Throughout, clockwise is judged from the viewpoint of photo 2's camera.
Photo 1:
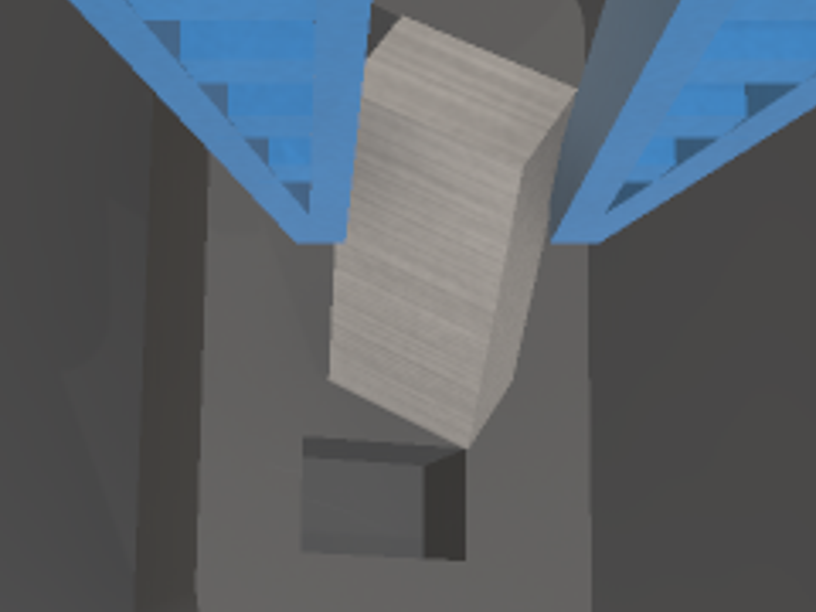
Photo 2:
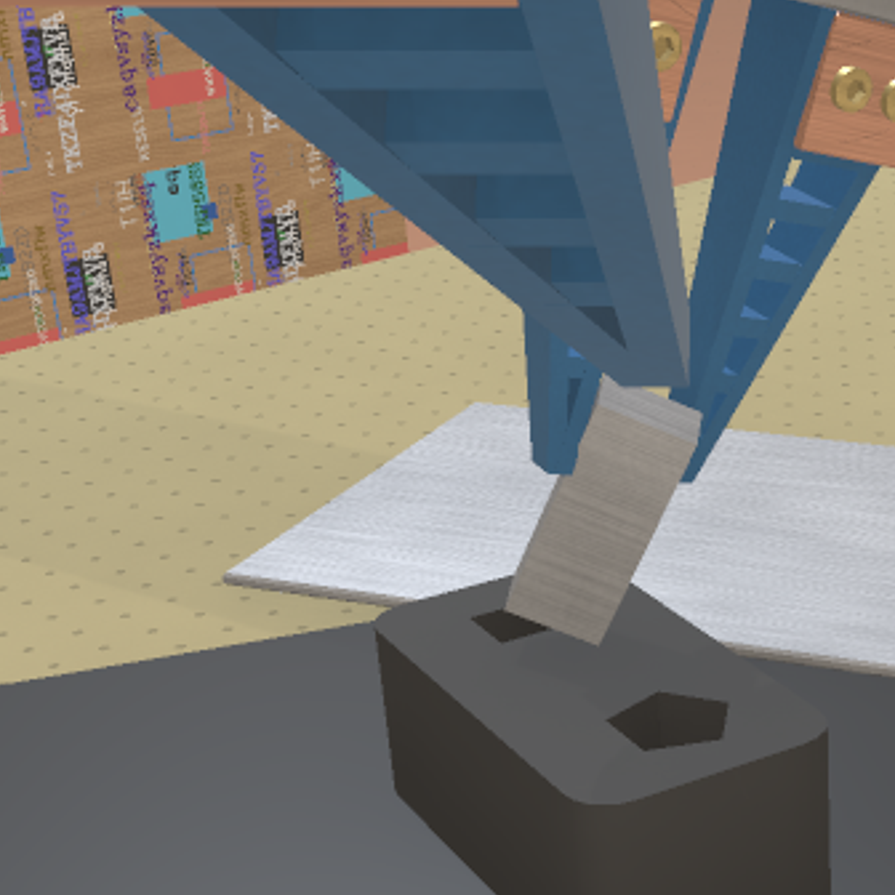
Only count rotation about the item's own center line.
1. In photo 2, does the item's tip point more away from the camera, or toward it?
Away
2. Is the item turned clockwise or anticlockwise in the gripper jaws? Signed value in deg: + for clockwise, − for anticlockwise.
+31
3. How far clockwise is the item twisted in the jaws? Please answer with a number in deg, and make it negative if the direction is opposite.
+31
